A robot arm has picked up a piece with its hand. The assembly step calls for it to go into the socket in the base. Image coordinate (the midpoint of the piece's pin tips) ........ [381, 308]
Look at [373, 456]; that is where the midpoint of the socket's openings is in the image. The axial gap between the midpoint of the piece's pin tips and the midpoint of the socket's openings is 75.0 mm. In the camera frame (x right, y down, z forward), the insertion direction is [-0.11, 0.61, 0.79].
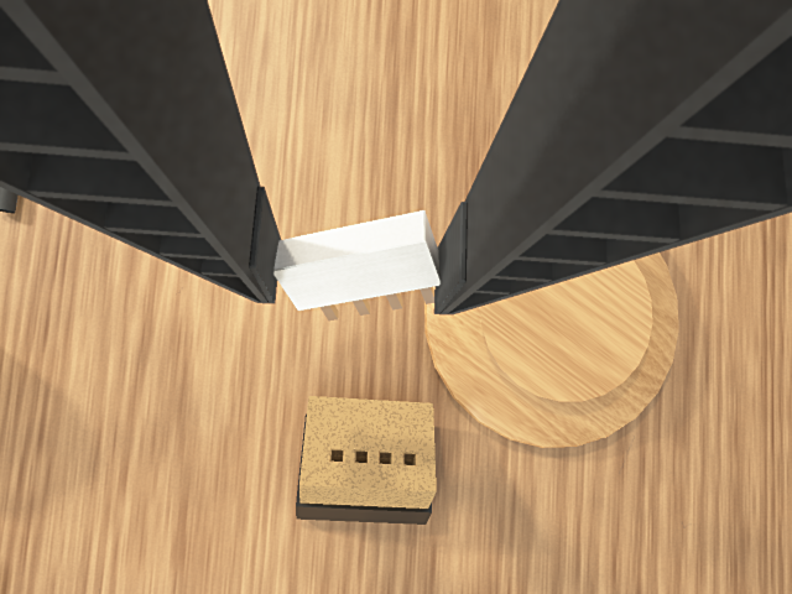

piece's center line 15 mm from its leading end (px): [360, 267]
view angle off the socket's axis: 22.8°
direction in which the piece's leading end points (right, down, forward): [0.28, 0.61, 0.74]
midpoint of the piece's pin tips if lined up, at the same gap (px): [401, 329]
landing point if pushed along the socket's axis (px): [359, 439]

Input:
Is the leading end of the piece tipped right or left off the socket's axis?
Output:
right

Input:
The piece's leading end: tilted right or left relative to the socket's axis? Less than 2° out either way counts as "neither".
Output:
right

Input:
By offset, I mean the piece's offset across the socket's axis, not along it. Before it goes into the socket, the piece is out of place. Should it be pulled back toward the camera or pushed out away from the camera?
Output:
Pulled back

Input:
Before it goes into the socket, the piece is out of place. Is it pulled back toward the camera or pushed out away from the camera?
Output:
Pushed out
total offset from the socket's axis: 7.5 mm
